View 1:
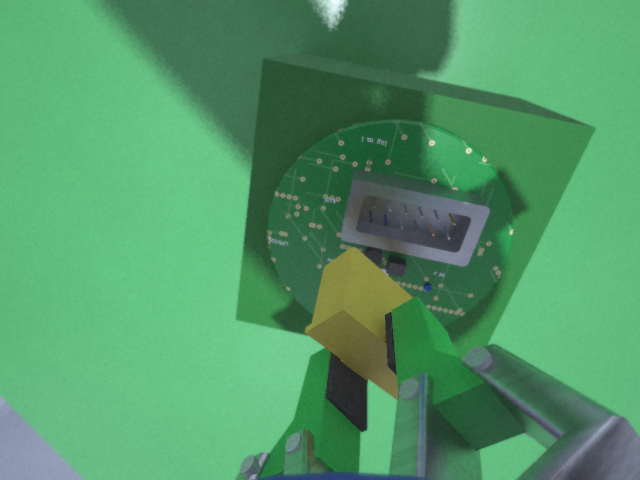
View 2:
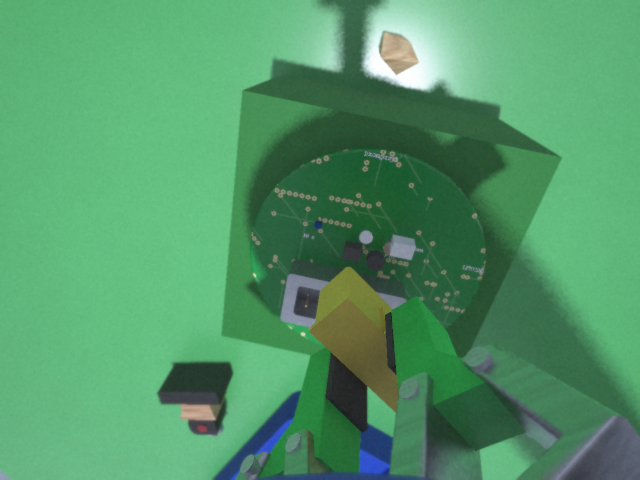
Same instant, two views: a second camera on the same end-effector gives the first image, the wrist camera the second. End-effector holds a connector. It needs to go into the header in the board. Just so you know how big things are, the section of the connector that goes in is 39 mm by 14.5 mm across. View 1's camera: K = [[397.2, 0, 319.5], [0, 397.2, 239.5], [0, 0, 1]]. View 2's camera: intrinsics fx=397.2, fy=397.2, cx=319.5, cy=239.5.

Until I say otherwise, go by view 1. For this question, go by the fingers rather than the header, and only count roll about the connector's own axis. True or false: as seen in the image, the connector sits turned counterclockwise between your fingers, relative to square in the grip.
True

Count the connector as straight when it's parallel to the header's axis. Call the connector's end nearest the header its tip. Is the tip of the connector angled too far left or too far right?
Too far right

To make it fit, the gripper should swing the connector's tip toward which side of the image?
Left

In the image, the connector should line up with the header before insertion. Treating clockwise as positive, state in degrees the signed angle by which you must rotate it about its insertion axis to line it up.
-34°

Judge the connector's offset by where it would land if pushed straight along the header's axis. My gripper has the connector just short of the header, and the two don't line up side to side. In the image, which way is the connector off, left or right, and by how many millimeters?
Left, 14.4 mm

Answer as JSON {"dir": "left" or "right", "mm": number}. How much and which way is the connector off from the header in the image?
{"dir": "left", "mm": 14.4}

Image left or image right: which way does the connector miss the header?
Image left

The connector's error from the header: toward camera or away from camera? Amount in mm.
Away from camera, 12.6 mm.

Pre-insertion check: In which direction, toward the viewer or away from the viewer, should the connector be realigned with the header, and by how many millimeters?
Toward the viewer, 12.6 mm

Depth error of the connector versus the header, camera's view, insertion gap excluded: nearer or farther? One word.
farther

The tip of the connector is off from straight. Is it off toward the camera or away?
toward
